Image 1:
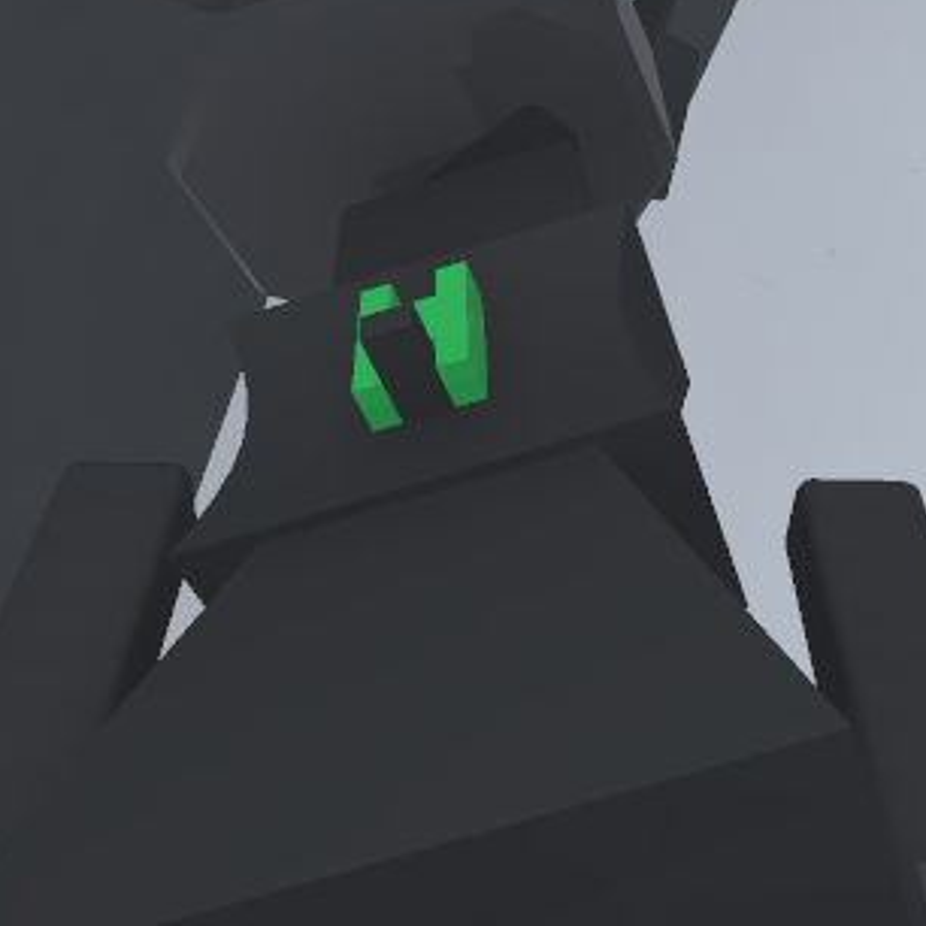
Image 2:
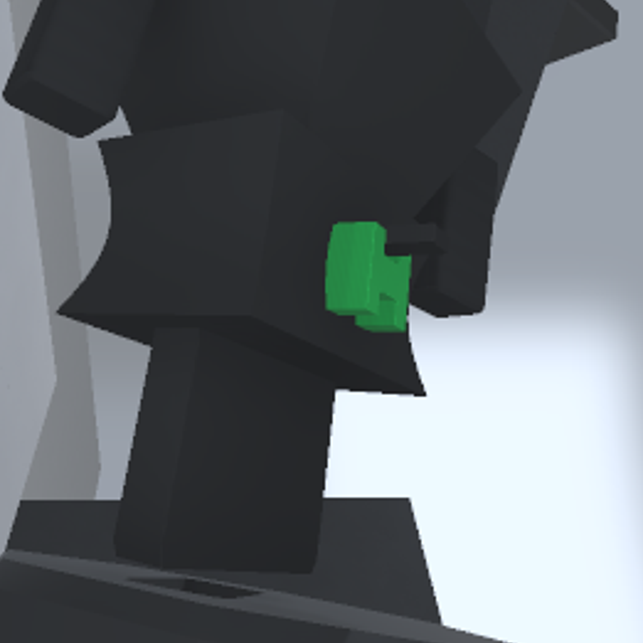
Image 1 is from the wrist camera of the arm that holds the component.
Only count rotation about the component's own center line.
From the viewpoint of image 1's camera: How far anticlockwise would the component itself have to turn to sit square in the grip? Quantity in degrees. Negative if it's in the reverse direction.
-18.9

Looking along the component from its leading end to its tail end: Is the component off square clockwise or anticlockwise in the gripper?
Clockwise

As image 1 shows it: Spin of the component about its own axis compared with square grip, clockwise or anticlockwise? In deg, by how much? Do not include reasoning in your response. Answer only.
Anticlockwise, 18.9 degrees
